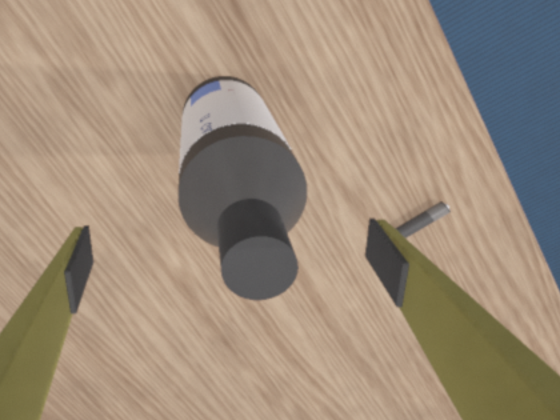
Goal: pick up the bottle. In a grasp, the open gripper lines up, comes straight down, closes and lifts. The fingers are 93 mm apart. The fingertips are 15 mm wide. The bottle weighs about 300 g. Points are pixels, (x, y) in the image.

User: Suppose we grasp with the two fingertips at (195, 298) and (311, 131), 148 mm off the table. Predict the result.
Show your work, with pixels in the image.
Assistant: Way in: clear.
The fingers overlap it by 28 mm from their tips.
Width at the pads: 27 mm
Once gripped, the pads press on it head-on.
Weight: about 300 g
Center of mass: (232, 154), 1 mm horizontally from the middle of where it's gripped
The pads can hold that.
Answer: It's held firmly, and lifts cleanly.
